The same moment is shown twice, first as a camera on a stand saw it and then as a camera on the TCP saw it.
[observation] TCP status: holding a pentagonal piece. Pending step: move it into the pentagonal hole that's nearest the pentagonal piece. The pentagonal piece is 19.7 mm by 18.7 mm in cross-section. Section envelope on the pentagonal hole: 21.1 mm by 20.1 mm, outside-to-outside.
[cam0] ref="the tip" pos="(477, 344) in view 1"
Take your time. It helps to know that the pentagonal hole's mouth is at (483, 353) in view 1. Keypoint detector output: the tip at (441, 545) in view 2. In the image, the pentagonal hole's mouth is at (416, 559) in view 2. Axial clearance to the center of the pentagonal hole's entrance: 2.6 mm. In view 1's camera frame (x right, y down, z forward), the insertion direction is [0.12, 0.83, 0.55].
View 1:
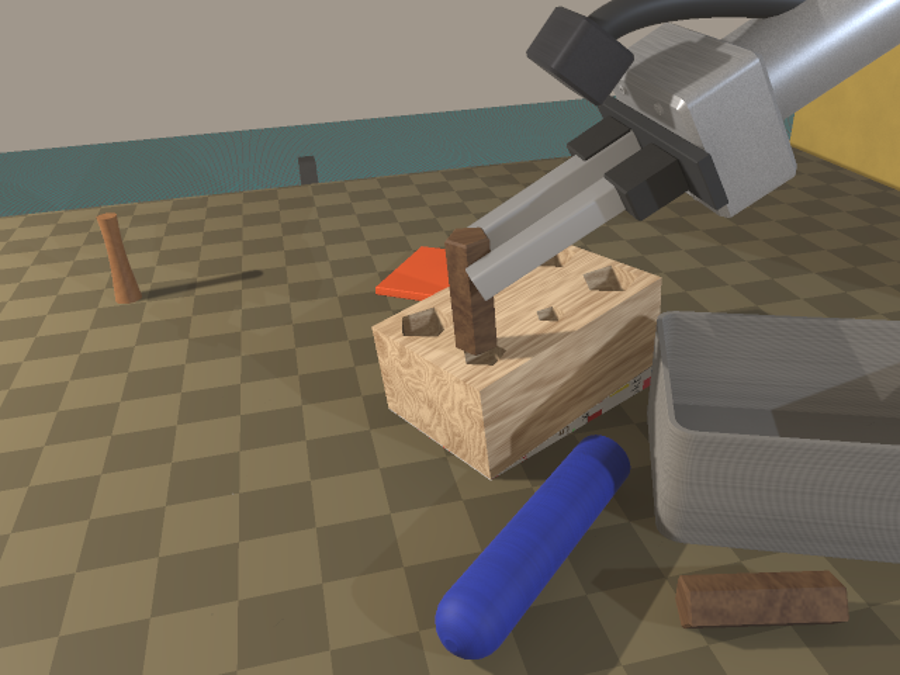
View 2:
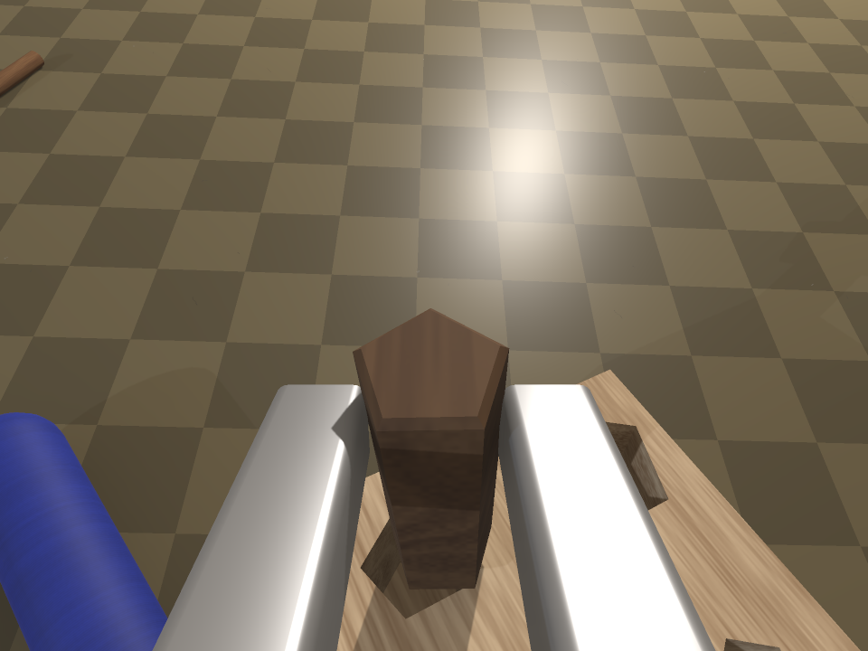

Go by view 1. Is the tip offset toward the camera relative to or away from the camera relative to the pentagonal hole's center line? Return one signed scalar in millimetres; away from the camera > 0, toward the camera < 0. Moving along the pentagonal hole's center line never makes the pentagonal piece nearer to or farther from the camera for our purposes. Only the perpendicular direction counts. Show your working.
View 1: tip at (477, 344), pentagonal hole at (483, 353)
View 2: tip at (441, 545), pentagonal hole at (416, 559)
Let g be the gap along the axis, d the offset away from view 1's camera, and s the offset to the right in view 1
s ≈ -2.6 mm
In view 1 it looks 4.7 mm out along the axis: 0.83 g + 0.56 d = 4.7
In view 2 it looks 5.0 mm across the axis (right is positive): 0.96 d - 0.29 s = 5.0
Solving: g = 2.7 mm, d = 4.4 mm
So: 4.4
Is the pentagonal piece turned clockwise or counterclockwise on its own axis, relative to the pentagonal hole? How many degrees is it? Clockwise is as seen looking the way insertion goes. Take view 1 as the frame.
Clockwise, 27°
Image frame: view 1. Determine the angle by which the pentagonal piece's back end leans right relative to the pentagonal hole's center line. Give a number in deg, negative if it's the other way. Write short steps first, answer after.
Tip at (477, 344)
50 mm back along its center line: (468, 252)
If it were straight, that would be at (465, 251)
The difference has a component of 2.9 px right
At about 2.27 px/mm, that's 2.9 / 2.27 = 1.3 mm
Its back end leans asin(1.3 / 50) = 1° that way, so its tip points left
So: 1
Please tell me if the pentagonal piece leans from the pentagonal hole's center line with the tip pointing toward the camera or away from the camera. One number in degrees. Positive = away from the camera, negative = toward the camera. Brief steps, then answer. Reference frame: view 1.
If it were straight, the pentagonal piece would be seen about 57° from end-on
It's seen about 55° from end-on
Its back end leans 57 - 55 = 2° toward the camera, so its tip points away from the camera
So: 2
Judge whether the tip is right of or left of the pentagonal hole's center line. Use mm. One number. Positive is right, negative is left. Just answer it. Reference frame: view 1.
-2.6
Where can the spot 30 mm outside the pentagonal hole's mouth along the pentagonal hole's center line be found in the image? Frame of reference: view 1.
(477, 299)
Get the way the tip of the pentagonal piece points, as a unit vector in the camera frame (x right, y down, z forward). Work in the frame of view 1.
[0.09, 0.82, 0.57]
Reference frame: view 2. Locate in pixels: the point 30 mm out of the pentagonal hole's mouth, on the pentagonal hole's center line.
(411, 487)
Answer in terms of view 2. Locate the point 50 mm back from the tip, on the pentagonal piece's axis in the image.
(432, 402)
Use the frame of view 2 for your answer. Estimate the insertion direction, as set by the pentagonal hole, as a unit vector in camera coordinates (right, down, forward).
[0.00, 0.67, 0.74]
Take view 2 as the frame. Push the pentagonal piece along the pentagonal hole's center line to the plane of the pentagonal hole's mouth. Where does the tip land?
(441, 550)
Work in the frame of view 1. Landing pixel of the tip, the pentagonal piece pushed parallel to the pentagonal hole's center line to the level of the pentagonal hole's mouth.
(477, 349)
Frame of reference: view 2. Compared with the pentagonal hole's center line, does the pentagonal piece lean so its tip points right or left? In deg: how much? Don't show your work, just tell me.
Right, 2°
